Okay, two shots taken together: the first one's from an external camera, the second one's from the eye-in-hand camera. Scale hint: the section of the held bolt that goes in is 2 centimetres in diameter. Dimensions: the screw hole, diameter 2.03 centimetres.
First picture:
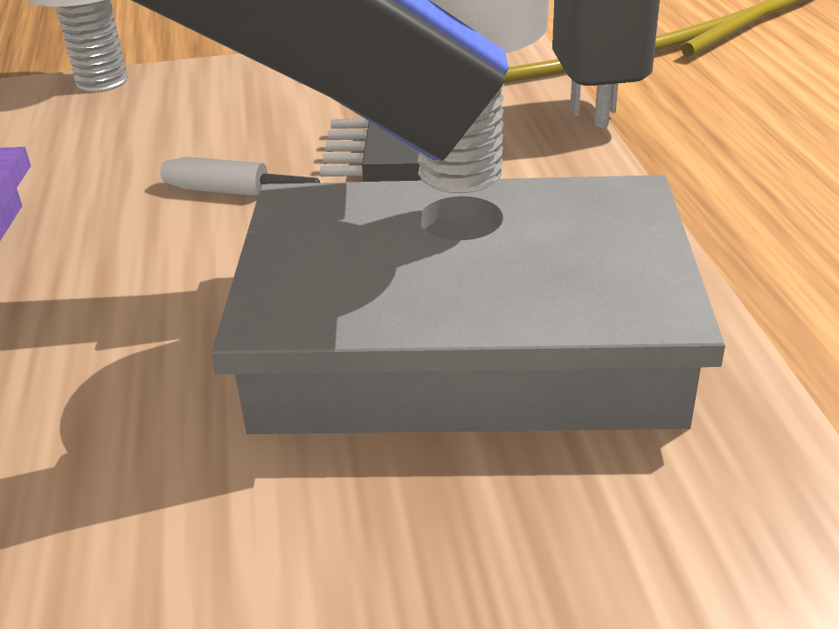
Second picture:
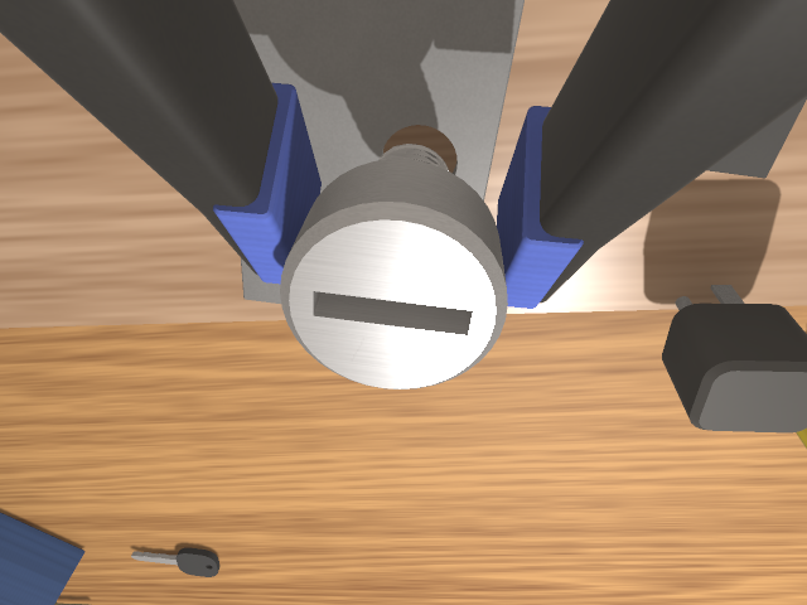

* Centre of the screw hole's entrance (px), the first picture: x=461, y=217
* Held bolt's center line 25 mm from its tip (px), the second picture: x=404, y=228
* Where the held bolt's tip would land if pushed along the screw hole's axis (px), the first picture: x=461, y=220
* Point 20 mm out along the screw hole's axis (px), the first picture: x=459, y=142
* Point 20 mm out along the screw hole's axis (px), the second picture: x=414, y=194
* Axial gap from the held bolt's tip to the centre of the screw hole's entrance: 13 mm
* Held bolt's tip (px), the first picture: x=460, y=173
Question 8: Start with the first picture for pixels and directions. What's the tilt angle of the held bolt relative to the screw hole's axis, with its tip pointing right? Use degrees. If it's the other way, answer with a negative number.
0
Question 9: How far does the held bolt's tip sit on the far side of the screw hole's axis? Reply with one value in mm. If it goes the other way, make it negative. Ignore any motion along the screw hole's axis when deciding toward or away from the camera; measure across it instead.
-1
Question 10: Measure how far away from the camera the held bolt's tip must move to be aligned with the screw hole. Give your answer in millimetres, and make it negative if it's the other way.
1
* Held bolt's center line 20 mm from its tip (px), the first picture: x=459, y=93
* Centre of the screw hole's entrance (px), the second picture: x=418, y=163
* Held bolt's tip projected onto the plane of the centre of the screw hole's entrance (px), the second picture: x=414, y=163
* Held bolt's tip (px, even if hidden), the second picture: x=411, y=181
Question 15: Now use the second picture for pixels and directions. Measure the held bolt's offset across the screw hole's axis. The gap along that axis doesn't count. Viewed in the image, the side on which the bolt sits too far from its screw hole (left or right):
Left
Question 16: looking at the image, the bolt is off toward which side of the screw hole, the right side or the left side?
the left side
